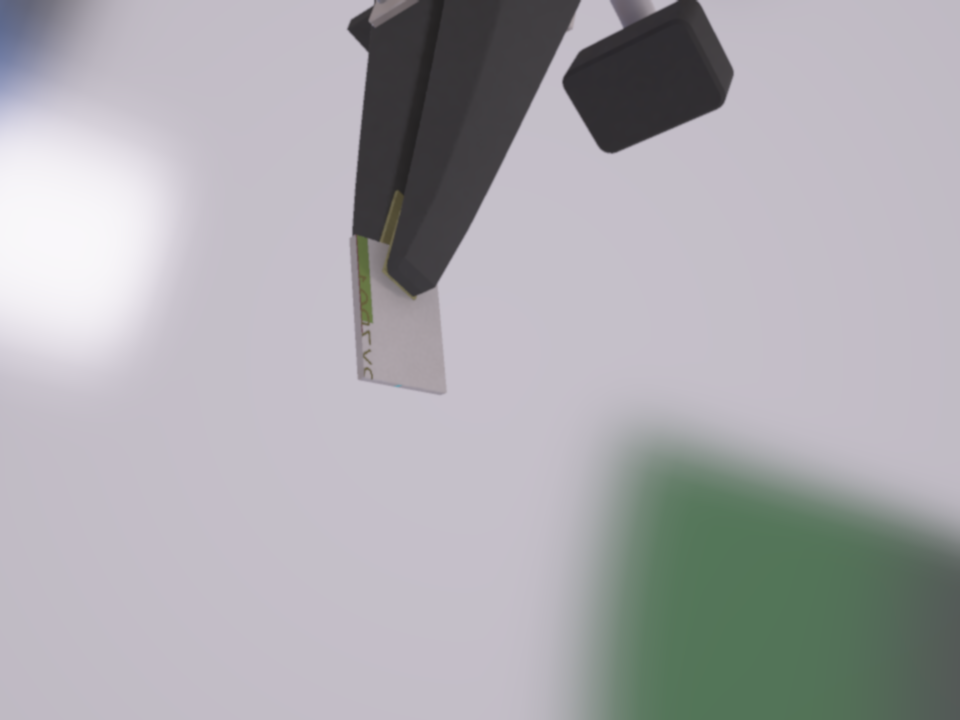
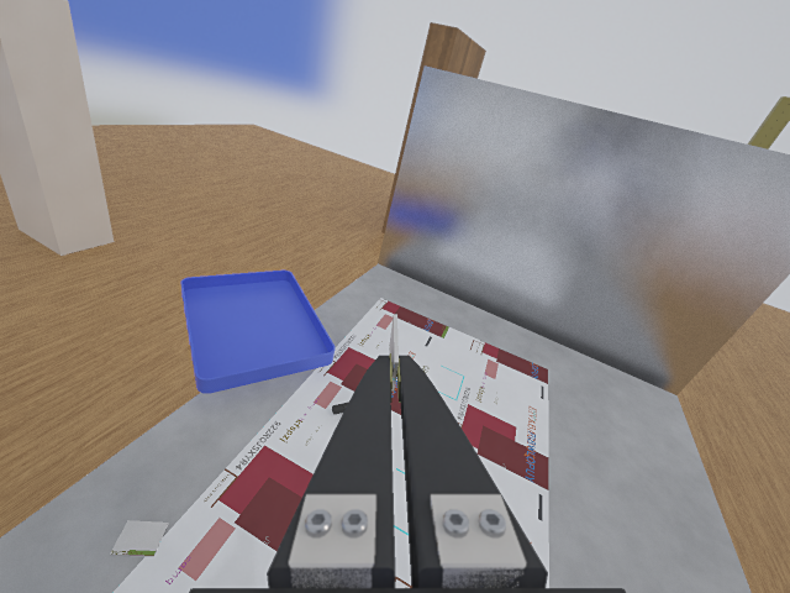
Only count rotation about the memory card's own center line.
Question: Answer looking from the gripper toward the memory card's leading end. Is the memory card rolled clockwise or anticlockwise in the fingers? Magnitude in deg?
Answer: Clockwise, 5°
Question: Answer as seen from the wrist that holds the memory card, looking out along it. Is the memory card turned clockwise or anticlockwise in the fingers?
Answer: Clockwise
